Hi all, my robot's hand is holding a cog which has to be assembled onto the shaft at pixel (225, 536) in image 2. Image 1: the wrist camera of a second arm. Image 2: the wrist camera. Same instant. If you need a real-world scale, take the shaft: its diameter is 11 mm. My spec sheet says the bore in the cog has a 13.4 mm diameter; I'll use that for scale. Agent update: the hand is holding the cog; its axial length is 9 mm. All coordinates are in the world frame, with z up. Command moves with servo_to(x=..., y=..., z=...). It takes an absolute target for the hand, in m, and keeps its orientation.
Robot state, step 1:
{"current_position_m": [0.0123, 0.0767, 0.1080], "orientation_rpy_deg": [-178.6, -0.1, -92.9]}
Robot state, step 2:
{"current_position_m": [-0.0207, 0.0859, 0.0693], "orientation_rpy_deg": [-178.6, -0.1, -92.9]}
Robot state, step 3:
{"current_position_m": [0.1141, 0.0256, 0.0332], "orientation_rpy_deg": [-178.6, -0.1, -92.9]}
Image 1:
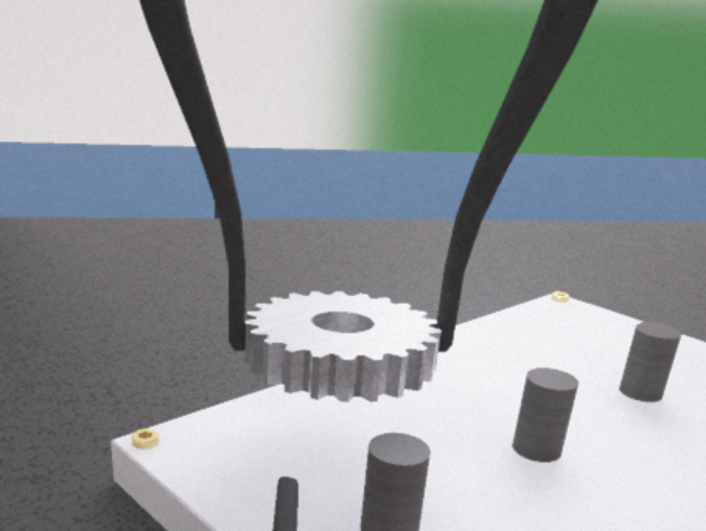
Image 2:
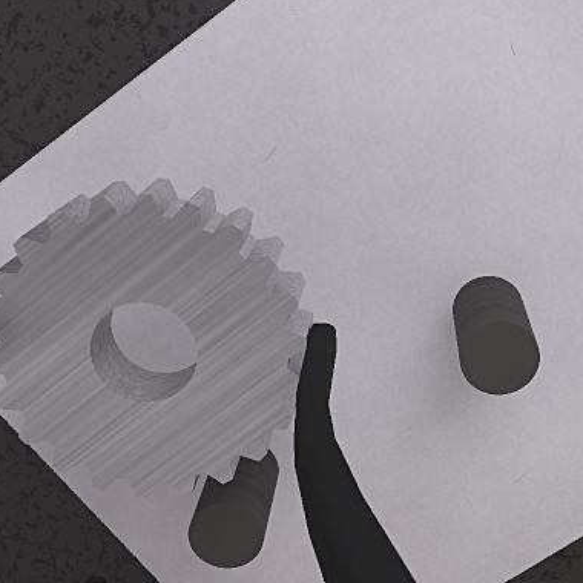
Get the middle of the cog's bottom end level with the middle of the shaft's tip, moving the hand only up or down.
servo_to(x=0.1141, y=0.0256, z=0.0319)
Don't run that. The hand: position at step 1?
[0.0123, 0.0767, 0.1080]
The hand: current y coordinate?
0.0256
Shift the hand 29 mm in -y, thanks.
servo_to(x=0.1141, y=-0.0034, z=0.0332)
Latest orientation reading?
[-178.6, -0.1, -92.9]
